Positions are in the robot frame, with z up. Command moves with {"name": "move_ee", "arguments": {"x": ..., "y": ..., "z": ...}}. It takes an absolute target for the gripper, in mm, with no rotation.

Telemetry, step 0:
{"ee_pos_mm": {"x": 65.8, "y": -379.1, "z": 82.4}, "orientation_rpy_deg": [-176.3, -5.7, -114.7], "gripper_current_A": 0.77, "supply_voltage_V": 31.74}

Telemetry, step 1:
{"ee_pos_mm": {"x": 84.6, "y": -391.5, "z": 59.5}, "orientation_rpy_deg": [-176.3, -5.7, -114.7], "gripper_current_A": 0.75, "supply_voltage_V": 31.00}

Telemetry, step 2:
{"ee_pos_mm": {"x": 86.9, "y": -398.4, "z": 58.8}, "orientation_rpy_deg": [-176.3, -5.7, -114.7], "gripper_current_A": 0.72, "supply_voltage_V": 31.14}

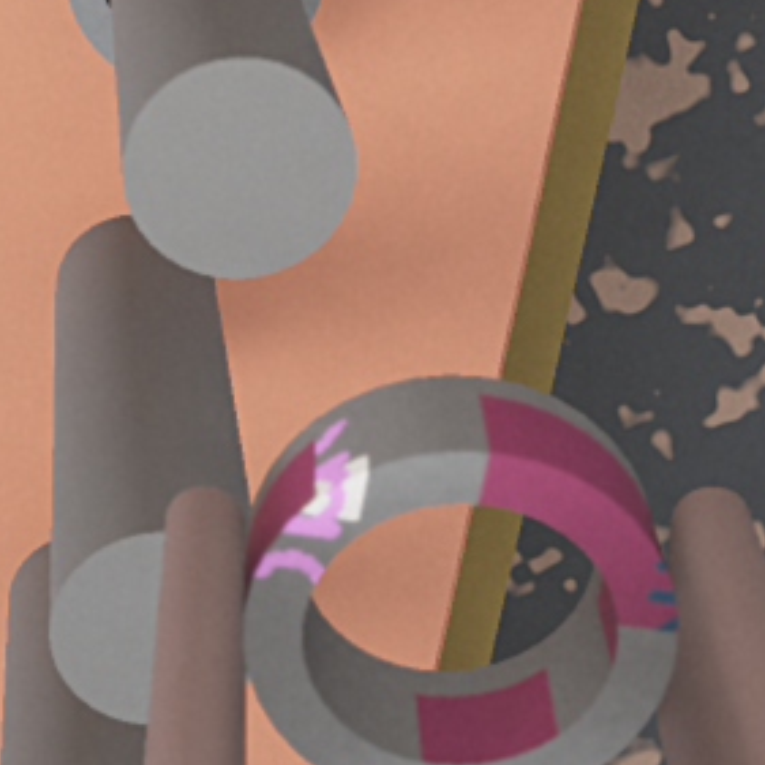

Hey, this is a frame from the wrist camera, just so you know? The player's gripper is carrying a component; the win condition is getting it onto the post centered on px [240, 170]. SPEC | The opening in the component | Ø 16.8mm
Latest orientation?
[-176.3, -5.7, -114.7]
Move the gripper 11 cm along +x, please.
{"name": "move_ee", "arguments": {"x": 196.9, "y": -398.4, "z": 58.8}}
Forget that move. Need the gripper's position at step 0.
{"x": 65.8, "y": -379.1, "z": 82.4}
